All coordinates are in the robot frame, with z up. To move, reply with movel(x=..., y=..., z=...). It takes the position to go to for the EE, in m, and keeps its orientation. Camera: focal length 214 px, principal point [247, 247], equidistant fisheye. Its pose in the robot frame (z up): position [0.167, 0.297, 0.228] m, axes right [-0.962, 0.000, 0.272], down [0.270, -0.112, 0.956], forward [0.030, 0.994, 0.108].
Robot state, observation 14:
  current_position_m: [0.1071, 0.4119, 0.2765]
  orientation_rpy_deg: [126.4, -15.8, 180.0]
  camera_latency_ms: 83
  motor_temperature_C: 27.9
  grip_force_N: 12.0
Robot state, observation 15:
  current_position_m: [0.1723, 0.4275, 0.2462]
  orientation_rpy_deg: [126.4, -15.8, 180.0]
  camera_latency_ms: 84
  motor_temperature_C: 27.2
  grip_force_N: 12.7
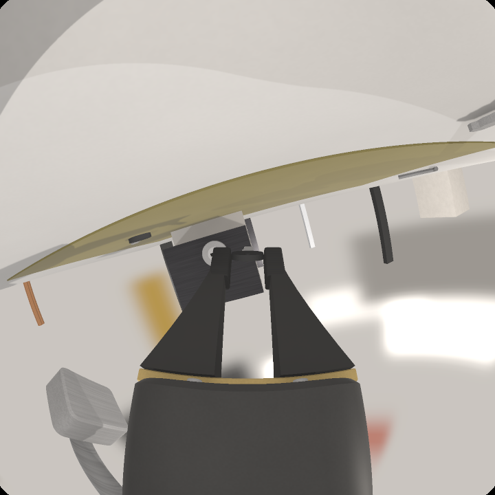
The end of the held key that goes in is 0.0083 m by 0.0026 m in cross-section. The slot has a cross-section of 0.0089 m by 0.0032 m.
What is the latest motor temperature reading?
27.2 C
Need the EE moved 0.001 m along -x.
movel(x=0.1713, y=0.4275, z=0.2462)
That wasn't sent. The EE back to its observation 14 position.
movel(x=0.1071, y=0.4119, z=0.2765)
